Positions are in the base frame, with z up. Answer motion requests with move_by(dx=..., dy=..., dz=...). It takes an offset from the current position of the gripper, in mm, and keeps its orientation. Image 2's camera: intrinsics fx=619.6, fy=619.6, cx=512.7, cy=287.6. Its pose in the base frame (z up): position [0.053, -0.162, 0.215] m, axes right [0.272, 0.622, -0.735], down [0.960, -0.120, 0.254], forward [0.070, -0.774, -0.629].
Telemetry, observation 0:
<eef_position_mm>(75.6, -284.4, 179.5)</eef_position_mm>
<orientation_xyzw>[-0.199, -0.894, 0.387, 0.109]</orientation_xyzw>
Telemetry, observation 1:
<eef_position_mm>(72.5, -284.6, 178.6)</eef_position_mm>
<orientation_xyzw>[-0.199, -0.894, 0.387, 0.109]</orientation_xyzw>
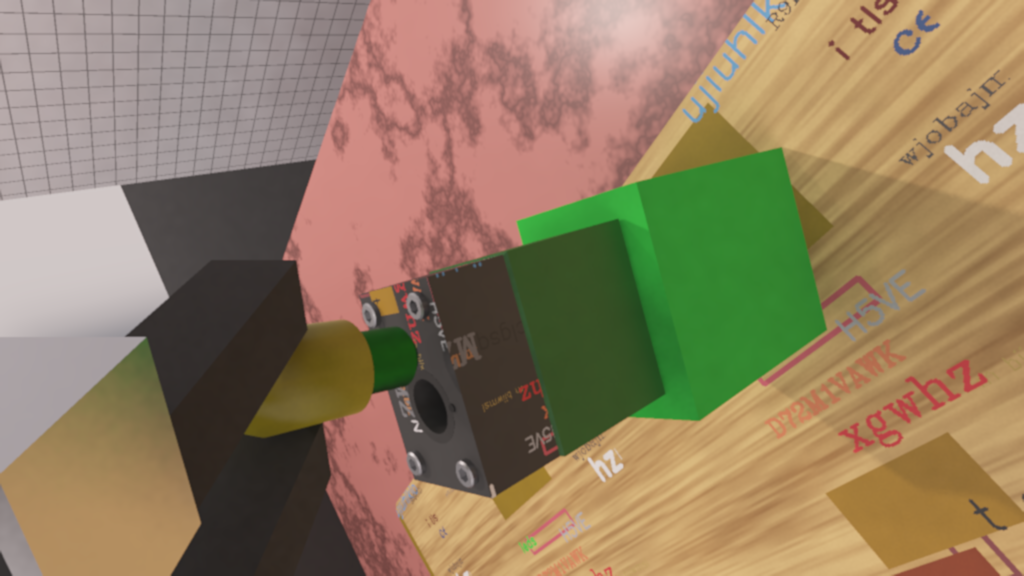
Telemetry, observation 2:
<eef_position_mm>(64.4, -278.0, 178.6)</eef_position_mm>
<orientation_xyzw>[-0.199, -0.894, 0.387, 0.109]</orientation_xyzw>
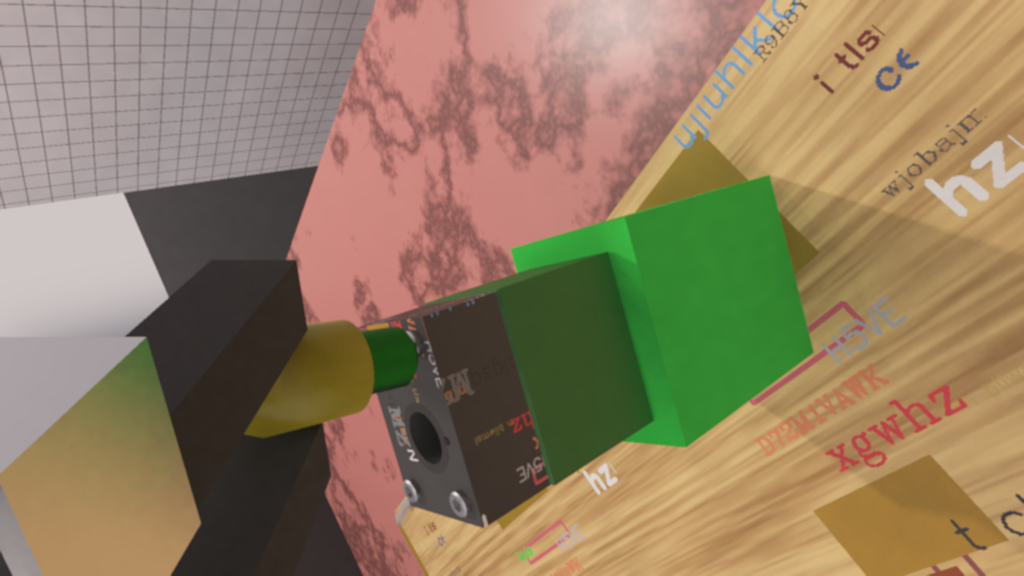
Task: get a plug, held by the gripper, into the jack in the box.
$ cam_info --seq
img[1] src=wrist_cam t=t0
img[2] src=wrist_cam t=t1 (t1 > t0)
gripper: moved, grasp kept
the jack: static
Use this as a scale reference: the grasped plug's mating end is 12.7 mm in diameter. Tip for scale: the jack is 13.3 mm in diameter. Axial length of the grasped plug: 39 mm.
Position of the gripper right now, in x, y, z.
(64.4, -278.0, 178.6)
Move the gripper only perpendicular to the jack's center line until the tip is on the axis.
move_by(dx=22.4, dy=-15.0, dz=0.0)
